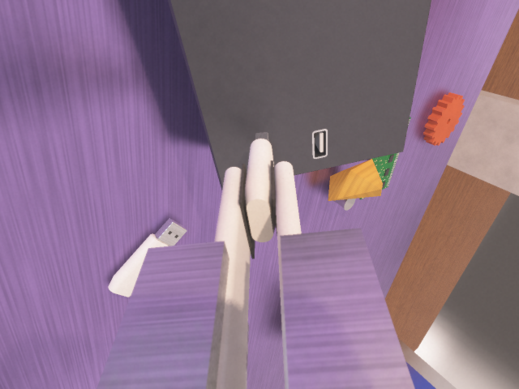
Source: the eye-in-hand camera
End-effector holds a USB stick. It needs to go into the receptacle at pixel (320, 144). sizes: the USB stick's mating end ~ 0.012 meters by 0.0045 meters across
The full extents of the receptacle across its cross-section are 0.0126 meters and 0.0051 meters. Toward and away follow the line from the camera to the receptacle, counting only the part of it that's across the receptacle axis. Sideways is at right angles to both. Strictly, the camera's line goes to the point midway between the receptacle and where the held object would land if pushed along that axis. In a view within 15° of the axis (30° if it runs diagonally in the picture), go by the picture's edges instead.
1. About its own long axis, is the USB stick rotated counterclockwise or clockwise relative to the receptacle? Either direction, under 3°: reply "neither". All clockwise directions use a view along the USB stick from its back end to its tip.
neither
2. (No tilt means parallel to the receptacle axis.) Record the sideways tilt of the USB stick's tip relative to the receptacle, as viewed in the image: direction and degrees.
Right, 7°
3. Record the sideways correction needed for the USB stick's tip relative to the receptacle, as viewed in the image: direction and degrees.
Left, 7°
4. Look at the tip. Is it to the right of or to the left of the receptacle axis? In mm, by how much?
left, 20.6 mm
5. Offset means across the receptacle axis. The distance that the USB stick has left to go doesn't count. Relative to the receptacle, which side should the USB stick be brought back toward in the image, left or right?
Right
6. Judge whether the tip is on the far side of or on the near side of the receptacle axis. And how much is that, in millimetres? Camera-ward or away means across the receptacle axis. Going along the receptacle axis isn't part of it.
near side, 17.0 mm
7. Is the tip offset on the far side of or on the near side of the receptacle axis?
near side
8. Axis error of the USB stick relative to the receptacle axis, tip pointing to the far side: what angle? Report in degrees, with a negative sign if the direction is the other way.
13
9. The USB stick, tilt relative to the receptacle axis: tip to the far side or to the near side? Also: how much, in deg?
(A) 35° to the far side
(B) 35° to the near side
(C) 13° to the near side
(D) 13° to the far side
D
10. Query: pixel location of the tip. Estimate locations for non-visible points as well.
[263, 147]
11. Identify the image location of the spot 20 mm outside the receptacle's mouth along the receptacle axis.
[336, 172]
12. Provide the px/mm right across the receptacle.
2.4
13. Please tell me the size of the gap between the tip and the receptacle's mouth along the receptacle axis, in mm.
8.8 mm
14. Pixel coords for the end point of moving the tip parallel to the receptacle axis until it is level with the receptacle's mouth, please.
[259, 135]
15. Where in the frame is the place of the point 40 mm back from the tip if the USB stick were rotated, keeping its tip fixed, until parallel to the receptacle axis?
[288, 221]
